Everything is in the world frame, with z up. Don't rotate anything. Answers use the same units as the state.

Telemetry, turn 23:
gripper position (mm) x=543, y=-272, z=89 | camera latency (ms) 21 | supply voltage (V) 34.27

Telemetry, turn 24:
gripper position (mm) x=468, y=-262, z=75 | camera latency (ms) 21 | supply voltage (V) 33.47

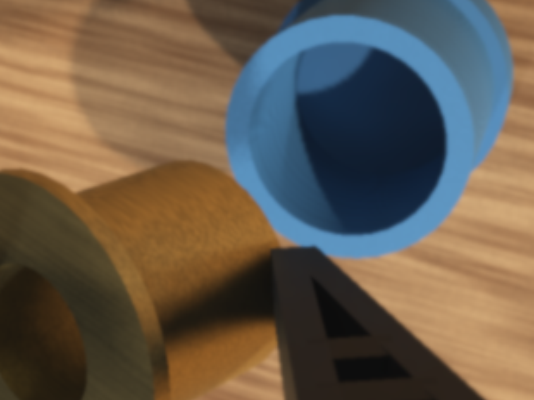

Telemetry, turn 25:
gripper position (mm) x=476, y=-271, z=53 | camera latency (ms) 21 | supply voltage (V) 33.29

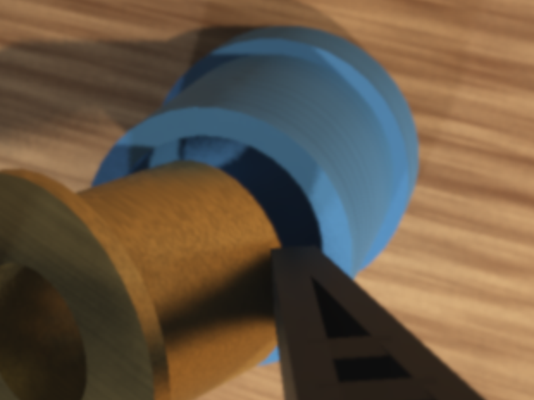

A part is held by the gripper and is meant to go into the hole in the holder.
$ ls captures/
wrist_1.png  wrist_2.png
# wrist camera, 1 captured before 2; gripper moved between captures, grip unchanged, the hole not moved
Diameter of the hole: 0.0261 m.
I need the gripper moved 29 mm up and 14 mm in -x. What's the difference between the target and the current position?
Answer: x=-14, y=0, z=29
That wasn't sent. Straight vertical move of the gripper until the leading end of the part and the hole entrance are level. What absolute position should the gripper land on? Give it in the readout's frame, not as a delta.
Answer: x=476, y=-271, z=48
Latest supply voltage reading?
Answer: 33.29 V
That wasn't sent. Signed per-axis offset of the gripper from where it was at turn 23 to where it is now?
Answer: x=-67, y=1, z=-36
